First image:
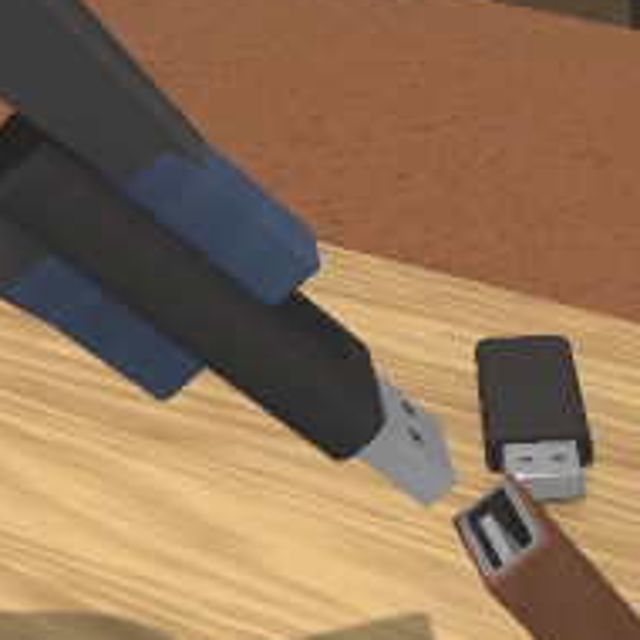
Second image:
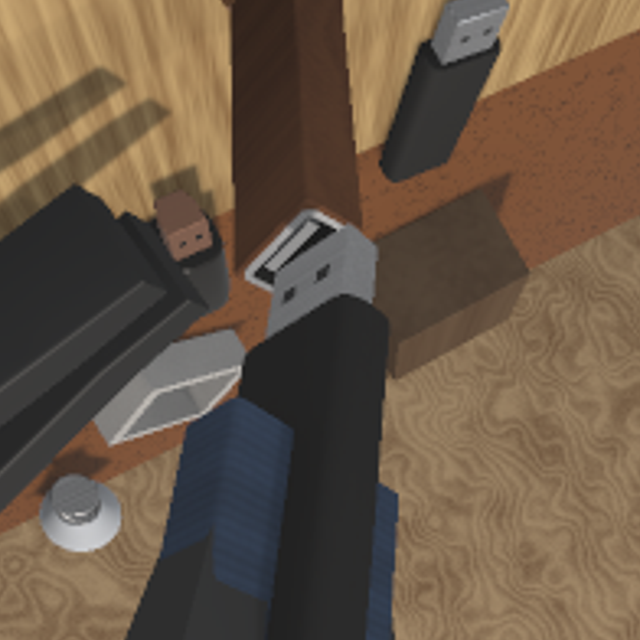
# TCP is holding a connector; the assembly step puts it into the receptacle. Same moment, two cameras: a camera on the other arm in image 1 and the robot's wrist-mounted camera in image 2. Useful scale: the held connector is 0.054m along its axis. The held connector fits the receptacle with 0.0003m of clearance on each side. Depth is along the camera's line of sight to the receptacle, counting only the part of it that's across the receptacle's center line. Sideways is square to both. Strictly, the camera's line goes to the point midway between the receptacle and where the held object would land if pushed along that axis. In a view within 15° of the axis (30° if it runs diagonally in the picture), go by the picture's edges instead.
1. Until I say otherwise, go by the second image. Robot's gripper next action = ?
Tilt the connector's back end 8 degrees right and 3 degrees to the far side, pivoting on its tip. Roll it 8 degrees counterclockwise, as seen from its back end. Move the connector 3.2 mm left and 6.7 mm to the far side. Then guide it straight in.
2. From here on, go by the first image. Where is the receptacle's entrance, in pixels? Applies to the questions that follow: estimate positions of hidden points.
(498,527)
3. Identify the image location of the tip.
(433,464)
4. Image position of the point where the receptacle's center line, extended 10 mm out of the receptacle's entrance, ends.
(442,467)
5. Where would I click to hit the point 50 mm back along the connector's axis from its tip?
(52,172)
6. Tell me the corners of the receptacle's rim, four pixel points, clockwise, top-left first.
(464,515), (502,485), (534,540), (494,572)
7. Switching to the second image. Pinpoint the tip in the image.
(326,259)
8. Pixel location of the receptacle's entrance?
(297,255)
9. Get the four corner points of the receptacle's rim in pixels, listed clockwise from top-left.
(309,214), (346,234), (287,293), (250,275)
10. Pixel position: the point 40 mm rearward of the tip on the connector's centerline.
(286,571)
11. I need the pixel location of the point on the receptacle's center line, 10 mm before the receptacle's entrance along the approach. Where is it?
(301,320)
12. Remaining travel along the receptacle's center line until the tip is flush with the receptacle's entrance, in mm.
6.8 mm
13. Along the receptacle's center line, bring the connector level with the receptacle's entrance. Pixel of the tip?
(323,214)
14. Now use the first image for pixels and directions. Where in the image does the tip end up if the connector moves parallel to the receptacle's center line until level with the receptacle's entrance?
(470,504)
